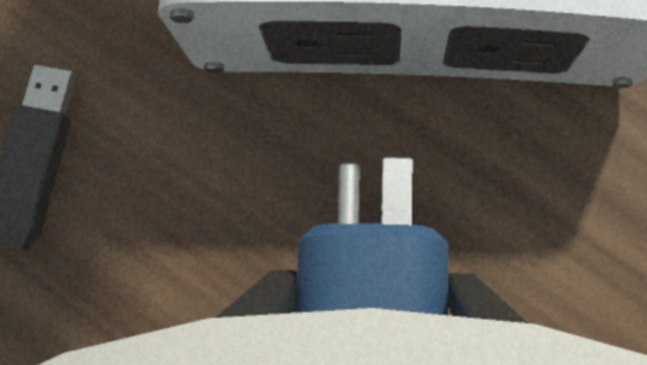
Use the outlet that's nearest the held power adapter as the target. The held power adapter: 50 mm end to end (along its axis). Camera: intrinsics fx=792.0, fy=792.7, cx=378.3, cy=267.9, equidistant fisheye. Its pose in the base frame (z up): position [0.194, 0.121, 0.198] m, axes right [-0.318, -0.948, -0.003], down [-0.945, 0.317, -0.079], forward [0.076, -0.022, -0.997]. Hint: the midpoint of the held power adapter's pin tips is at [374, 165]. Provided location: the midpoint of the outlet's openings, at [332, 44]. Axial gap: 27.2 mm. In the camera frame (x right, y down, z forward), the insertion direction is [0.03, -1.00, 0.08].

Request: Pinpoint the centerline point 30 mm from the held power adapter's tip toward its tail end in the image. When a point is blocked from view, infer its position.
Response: [372, 294]
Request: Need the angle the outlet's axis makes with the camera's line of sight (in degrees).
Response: 69°
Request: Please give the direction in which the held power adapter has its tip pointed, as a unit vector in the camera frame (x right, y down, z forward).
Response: [0.02, -0.99, 0.14]
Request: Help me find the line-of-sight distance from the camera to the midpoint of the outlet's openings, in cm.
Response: 18.6 cm
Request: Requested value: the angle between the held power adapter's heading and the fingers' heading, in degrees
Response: 71°
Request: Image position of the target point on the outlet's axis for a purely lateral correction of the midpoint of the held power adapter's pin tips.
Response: [327, 158]
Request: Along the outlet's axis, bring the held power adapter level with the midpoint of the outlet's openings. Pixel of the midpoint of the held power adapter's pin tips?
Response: [378, 55]
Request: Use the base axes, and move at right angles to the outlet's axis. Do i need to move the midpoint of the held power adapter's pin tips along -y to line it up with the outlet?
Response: No
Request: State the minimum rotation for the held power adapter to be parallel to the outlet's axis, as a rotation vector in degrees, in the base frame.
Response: [-1, -3, -1]
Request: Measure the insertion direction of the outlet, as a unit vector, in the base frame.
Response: [0.94, -0.35, 0.00]
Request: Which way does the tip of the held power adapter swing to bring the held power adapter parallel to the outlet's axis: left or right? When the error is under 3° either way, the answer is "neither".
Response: neither
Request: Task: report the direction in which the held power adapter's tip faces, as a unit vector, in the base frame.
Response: [0.94, -0.33, -0.06]
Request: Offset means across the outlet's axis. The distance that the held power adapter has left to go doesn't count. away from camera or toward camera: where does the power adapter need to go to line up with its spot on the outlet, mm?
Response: toward camera, 6 mm
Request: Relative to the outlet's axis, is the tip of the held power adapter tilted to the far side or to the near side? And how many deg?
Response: Far side, 4°
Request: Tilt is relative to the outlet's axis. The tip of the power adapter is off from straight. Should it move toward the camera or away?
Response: toward
